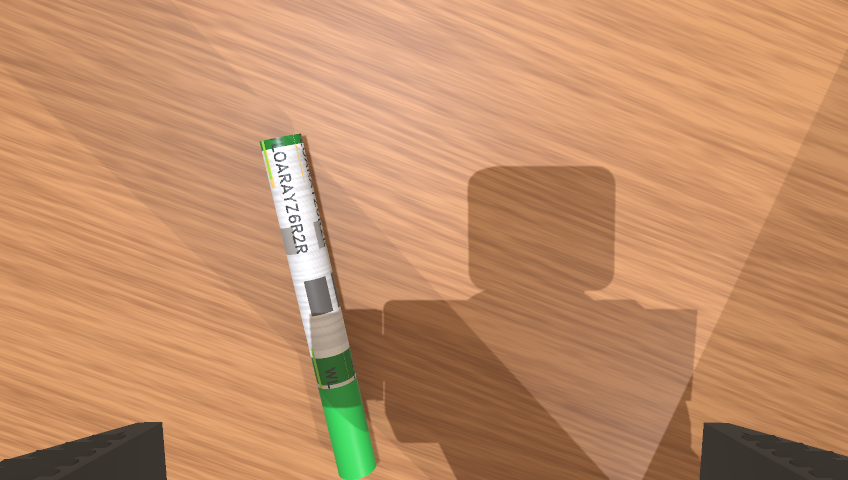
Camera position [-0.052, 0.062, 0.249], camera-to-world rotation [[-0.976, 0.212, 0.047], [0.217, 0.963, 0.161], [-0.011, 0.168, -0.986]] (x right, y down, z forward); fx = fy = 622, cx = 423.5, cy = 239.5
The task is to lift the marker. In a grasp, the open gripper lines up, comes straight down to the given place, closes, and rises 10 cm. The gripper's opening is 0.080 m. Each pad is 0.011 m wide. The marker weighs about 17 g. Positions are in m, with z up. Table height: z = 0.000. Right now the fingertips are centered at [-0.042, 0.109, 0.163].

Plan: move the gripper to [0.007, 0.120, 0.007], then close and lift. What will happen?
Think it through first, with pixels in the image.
Open fingertips: [221, 309] and [419, 308]
Their height above the table: 0.007 m
Way in: clear.
The fingers overlap it by 0.009 m from their tips.
Width at the pads: 0.018 m
Once gripped, the pads press on it head-on.
Weight: about 17 g
Center of mass: [320, 311], 0.001 m horizontally from the middle of where it's gripped
The pads can hold that.
Answer: It's held firmly, and lifts cleanly.

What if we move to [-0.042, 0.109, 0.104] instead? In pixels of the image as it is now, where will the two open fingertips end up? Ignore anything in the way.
[267, 332] and [596, 332]

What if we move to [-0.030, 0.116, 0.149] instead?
[144, 467] and [603, 468]
